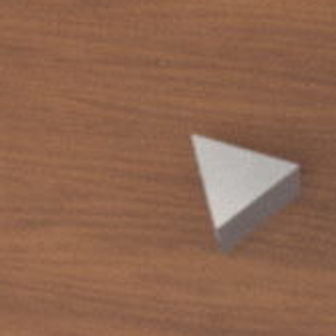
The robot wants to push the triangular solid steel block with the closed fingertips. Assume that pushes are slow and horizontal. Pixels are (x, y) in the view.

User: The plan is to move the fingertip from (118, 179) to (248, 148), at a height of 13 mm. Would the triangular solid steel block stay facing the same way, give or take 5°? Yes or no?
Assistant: No
